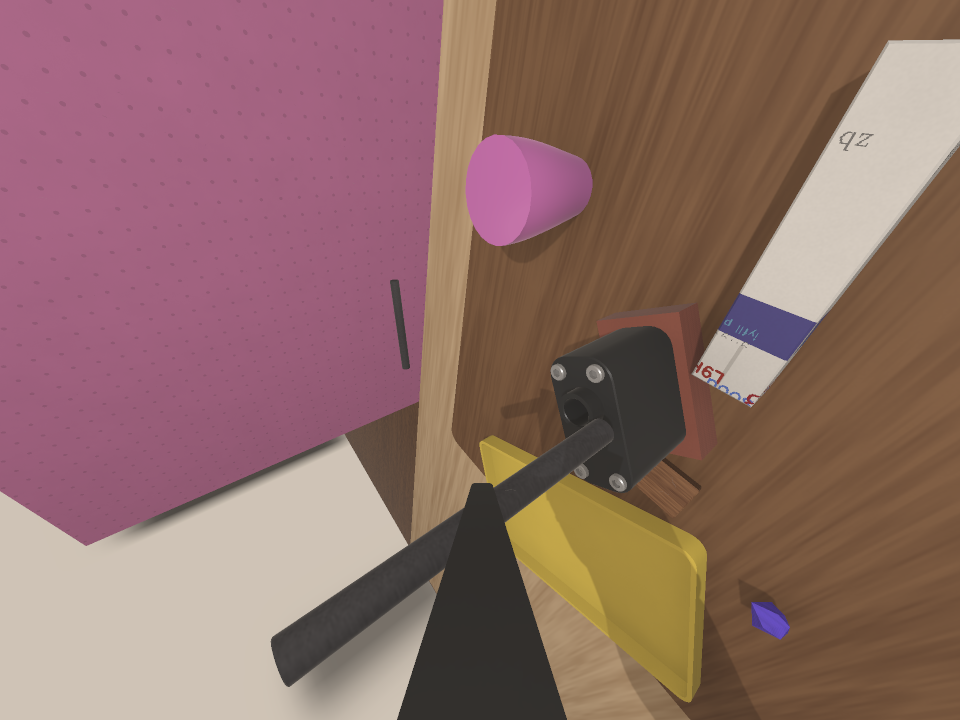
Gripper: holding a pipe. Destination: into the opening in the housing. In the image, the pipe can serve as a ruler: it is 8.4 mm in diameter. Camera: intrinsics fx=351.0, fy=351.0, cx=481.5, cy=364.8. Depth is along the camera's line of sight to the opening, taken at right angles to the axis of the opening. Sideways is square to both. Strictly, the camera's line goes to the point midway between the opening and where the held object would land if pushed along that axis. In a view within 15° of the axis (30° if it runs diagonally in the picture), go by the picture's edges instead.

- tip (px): (602, 430)
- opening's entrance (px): (575, 412)
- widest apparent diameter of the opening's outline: 31 px
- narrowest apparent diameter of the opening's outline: 20 px
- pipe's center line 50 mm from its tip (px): (480, 517)
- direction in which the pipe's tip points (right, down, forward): [0.78, -0.33, 0.54]
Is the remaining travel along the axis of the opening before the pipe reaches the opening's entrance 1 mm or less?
yes
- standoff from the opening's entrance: 0.01 cm
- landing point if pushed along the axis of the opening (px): (602, 430)
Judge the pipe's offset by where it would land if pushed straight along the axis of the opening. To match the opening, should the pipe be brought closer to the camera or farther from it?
Farther
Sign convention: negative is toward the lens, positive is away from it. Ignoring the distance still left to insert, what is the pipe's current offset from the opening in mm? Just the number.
-5.4
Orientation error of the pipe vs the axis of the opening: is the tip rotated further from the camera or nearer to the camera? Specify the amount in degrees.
0°
